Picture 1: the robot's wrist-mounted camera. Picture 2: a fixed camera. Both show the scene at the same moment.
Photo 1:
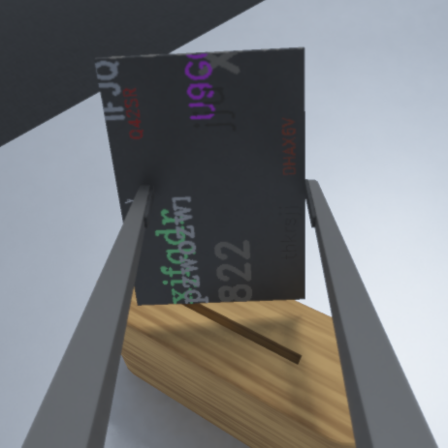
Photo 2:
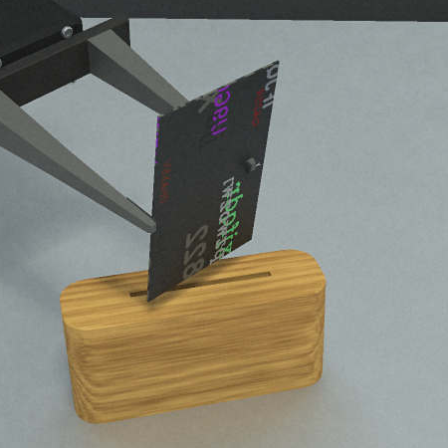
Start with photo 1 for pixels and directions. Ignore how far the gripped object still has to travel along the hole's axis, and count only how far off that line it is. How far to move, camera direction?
1.2 mm toward the camera.
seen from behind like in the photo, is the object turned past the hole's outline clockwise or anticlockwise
anticlockwise
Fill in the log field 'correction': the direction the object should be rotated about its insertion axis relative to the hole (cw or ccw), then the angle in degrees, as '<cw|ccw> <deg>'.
cw 31.0
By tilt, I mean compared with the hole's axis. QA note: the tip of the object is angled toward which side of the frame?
Left
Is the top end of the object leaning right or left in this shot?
Right.
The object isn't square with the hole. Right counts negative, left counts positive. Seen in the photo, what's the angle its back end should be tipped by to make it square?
5.5°
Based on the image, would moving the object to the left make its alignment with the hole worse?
No
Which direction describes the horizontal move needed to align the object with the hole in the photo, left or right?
Left
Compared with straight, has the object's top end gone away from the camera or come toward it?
Away
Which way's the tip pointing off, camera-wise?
Toward the camera.
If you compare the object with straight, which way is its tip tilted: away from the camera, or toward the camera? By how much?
Toward the camera, 11.9 degrees
